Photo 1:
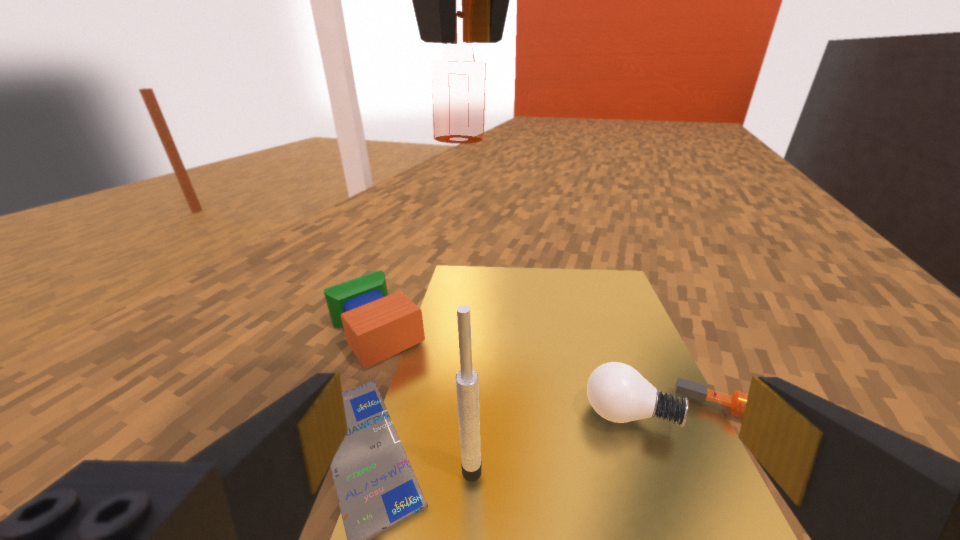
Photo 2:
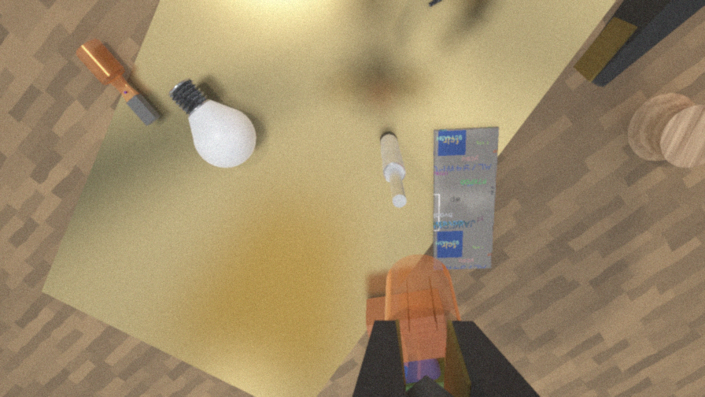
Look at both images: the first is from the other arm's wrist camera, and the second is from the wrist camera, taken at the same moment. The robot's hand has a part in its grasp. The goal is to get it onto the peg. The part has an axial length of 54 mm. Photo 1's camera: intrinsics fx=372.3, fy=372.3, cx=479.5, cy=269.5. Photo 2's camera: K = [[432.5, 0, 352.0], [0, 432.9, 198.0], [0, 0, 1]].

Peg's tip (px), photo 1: [463, 309]
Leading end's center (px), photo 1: [458, 139]
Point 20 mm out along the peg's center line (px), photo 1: [461, 266]
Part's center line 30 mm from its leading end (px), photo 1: [458, 23]
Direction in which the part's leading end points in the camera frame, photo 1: [-0.03, 0.88, 0.48]
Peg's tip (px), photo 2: [399, 201]
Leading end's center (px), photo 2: [418, 282]
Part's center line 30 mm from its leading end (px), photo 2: [427, 370]
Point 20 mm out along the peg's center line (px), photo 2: [403, 221]
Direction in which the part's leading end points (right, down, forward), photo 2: [0.09, -0.33, 0.94]
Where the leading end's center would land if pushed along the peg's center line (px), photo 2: [400, 191]
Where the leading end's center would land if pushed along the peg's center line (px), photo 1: [466, 314]

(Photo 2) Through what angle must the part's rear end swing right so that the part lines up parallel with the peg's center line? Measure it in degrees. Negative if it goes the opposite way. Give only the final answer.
3

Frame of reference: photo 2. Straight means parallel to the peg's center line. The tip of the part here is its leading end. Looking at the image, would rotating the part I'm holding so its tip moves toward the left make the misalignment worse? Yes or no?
No

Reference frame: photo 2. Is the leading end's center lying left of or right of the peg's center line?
Right

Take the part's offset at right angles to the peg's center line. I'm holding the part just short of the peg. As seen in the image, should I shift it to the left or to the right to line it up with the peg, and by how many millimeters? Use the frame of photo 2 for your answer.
To the left, 1.0 mm

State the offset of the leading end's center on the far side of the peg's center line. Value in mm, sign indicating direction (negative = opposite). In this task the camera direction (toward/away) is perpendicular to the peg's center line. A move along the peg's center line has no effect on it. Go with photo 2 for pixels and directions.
-3.7

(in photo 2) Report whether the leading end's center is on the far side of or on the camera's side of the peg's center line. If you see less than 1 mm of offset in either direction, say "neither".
Camera's side
